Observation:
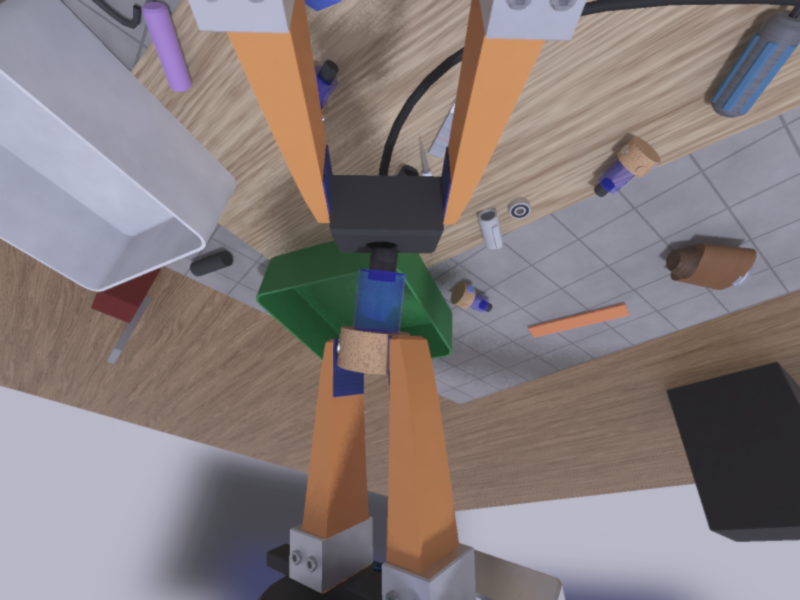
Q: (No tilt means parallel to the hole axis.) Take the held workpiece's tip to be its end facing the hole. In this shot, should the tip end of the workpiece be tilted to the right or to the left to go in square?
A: It should be tilted to the left.
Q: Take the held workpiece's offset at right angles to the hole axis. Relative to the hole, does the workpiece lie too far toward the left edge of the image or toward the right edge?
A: It lies too far toward the right edge.
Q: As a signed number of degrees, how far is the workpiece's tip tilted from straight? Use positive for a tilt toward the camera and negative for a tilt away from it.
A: +9°
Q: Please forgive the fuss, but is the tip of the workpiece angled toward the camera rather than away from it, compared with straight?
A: Yes
